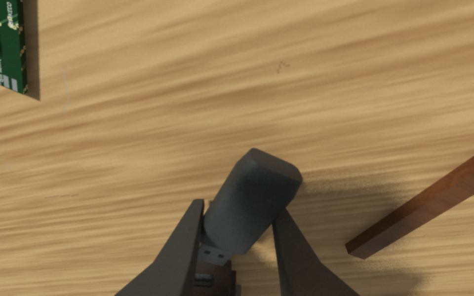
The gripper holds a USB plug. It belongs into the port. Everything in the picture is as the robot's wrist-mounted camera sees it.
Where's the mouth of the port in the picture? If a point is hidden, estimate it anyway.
(199, 280)
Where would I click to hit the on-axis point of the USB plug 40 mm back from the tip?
(263, 182)
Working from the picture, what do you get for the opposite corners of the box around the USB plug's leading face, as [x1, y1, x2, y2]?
[192, 247, 223, 266]
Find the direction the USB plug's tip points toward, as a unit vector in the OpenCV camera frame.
[-0.46, 0.76, 0.46]
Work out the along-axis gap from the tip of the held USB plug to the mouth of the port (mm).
16 mm
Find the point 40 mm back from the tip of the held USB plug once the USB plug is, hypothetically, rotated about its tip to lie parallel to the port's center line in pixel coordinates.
(196, 177)
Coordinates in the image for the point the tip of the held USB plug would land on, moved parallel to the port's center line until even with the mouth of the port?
(211, 277)
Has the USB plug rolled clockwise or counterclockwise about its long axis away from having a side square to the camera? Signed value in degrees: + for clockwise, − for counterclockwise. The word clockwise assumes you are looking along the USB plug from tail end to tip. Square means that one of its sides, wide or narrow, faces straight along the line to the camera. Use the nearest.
-28
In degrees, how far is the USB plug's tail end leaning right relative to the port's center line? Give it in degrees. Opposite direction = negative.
27
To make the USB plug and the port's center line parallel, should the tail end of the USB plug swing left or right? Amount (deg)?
left, 27 deg
